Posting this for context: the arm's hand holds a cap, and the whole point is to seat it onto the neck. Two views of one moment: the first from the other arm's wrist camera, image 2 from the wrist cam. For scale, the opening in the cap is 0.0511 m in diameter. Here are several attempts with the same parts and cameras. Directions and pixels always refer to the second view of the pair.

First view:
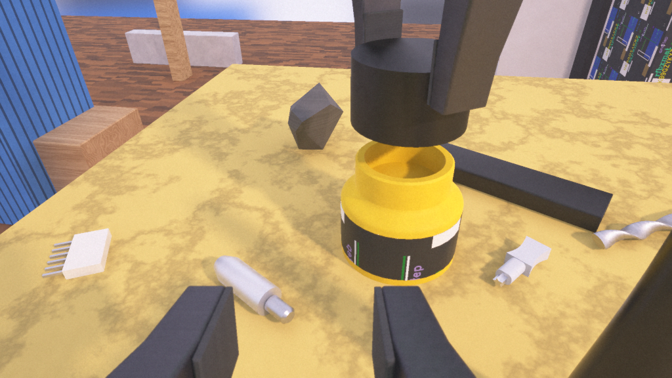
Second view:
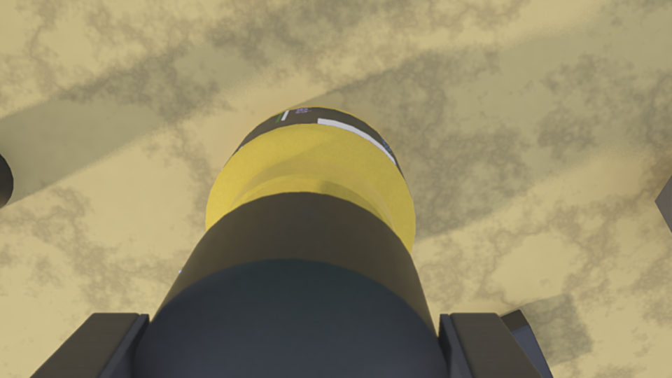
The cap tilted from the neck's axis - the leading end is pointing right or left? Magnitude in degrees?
0°

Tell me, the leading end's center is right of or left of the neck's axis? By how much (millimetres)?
0 mm

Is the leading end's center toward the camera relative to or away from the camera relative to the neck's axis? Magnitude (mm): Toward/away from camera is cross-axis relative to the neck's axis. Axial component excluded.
0 mm

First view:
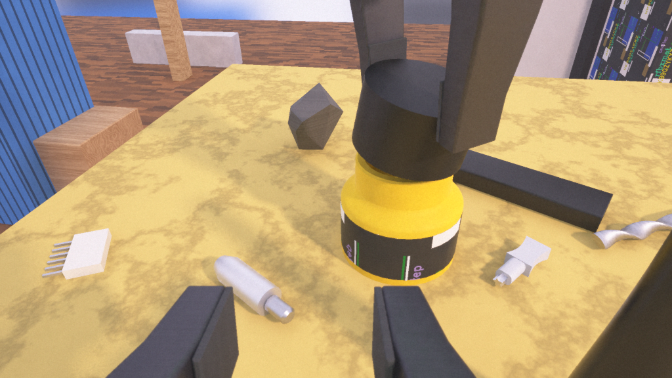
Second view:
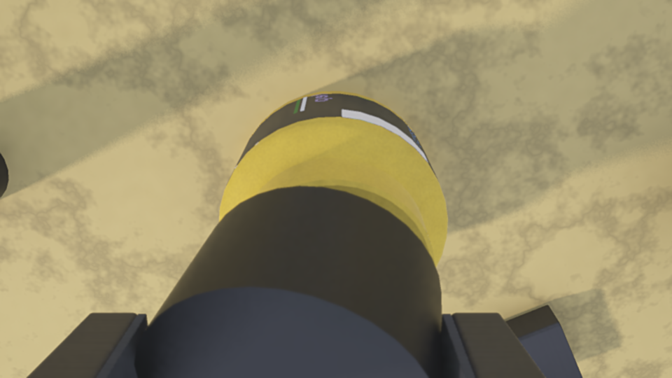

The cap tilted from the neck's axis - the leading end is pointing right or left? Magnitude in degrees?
right, 10°

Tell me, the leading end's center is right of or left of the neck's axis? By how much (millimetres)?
left, 3 mm

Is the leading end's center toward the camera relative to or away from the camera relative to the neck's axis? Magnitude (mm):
toward, 1 mm

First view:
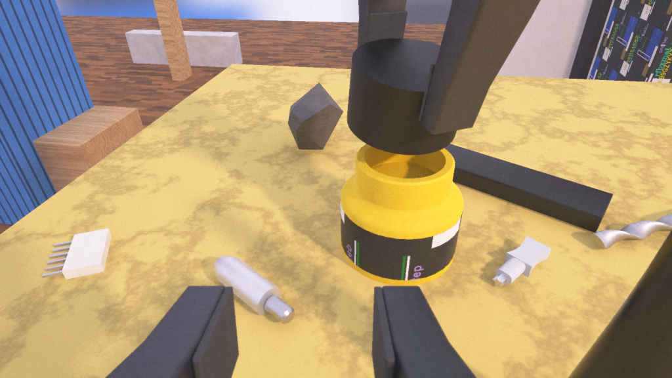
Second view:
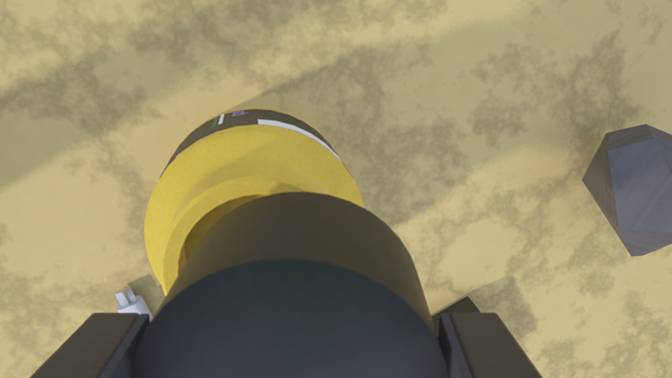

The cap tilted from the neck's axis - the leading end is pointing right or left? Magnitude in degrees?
right, 9°

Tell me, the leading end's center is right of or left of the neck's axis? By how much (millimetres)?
right, 9 mm

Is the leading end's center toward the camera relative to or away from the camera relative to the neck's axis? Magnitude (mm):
away, 2 mm

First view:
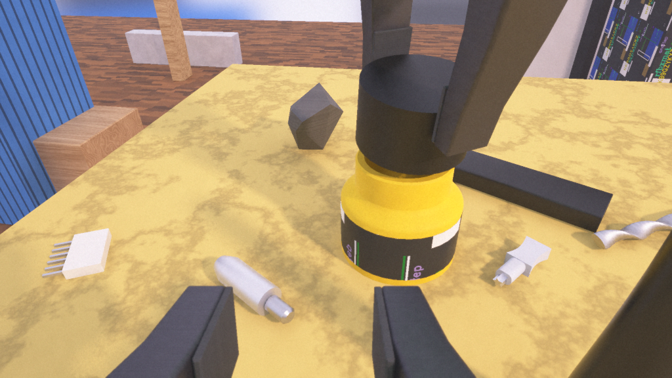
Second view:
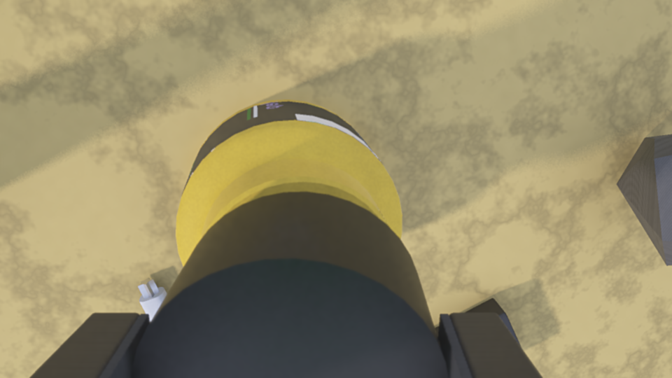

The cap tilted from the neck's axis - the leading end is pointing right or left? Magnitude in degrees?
right, 8°

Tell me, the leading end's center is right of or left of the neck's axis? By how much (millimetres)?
left, 1 mm

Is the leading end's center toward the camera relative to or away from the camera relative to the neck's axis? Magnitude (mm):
away, 2 mm

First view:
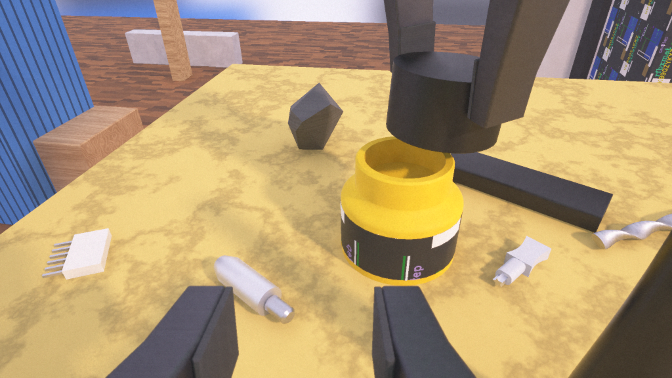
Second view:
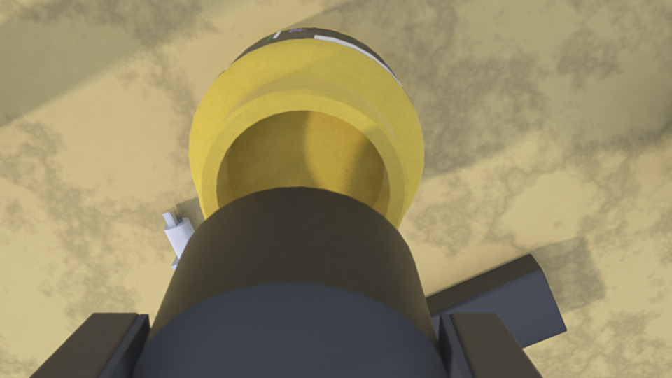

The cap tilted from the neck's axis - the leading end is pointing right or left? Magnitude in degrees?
left, 1°

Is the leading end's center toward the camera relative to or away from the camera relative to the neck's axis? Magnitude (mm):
away, 19 mm

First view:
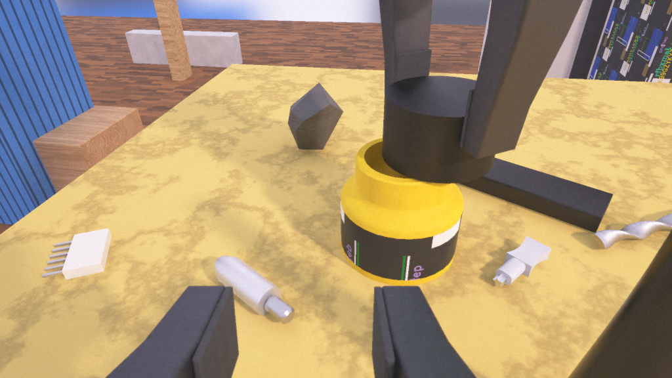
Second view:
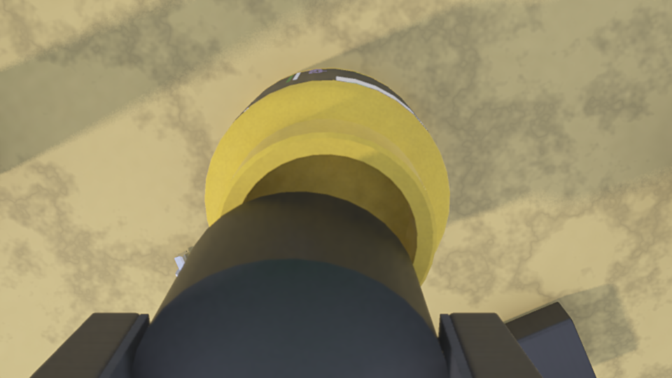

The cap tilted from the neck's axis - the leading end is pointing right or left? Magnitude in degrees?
left, 1°

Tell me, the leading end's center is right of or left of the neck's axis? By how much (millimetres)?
left, 4 mm

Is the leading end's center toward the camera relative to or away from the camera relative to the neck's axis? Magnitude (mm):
away, 15 mm
